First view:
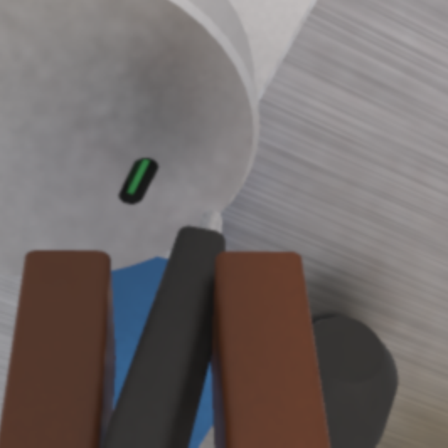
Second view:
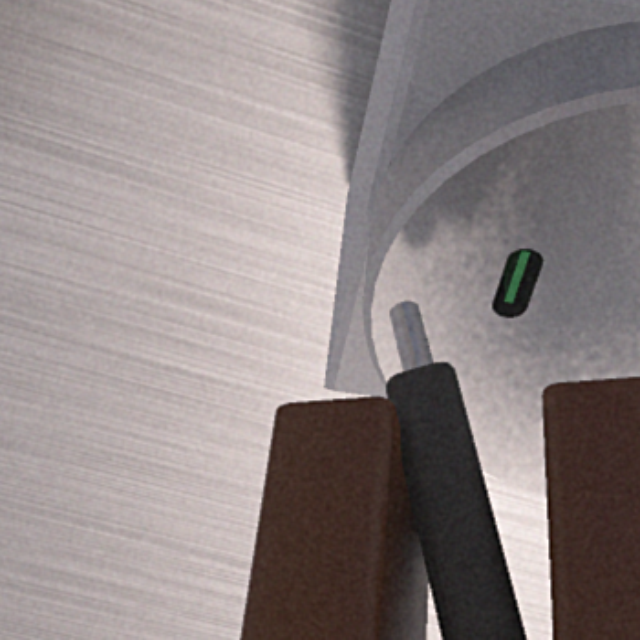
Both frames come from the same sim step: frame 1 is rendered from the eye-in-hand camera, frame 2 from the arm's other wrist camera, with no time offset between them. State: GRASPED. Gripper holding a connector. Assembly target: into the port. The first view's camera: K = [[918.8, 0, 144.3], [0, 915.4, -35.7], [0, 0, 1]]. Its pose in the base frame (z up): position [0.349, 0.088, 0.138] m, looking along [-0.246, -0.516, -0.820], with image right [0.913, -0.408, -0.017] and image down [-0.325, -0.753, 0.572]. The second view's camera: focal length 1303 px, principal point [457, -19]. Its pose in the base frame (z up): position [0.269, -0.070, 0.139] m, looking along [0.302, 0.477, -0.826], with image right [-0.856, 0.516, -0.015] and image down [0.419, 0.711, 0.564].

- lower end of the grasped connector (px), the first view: [211, 238]
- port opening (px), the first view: [138, 181]
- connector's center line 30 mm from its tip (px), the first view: [153, 428]
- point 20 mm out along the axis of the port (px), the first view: [134, 321]
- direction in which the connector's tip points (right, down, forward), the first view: [0.24, -0.32, 0.91]
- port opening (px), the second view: [517, 284]
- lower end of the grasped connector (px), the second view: [407, 322]
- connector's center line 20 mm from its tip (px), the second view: [466, 562]
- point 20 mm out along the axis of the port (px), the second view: [523, 481]
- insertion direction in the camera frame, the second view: [0.01, -0.56, 0.83]
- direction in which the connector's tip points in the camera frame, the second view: [-0.24, -0.72, 0.65]
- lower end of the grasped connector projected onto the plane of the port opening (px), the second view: [411, 267]
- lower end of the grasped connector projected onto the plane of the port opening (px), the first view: [209, 198]

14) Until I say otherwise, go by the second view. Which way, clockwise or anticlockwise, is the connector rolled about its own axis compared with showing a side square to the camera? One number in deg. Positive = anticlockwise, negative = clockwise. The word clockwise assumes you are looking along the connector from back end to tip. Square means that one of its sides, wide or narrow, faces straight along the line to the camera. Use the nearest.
1

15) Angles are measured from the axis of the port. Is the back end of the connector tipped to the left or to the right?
right

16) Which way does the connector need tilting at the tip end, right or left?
Right

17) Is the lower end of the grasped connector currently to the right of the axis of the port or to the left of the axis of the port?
left

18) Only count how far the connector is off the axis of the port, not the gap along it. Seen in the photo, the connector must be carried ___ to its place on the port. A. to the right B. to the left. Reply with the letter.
A

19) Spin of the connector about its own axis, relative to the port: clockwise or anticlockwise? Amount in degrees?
anticlockwise, 20°

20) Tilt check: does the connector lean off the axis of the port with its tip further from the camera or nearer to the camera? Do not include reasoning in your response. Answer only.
nearer

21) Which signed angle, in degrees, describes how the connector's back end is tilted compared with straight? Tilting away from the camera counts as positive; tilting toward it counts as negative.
+14°

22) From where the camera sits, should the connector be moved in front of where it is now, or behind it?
behind

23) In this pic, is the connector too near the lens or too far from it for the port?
Too near

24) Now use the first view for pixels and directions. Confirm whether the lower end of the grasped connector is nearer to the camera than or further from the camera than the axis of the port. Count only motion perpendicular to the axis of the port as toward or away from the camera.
further

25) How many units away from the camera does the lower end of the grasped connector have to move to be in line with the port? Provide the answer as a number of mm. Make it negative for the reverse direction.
-3.3
